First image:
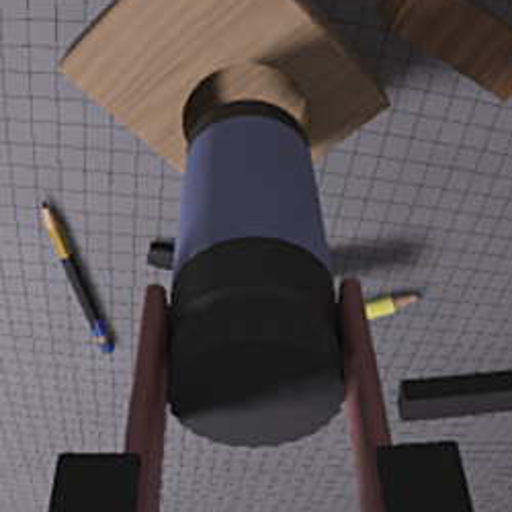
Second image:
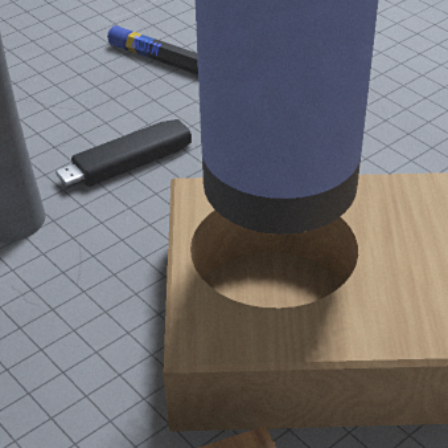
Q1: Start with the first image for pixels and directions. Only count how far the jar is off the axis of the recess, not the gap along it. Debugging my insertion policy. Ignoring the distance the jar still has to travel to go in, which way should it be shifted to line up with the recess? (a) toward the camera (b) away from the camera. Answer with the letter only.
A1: b
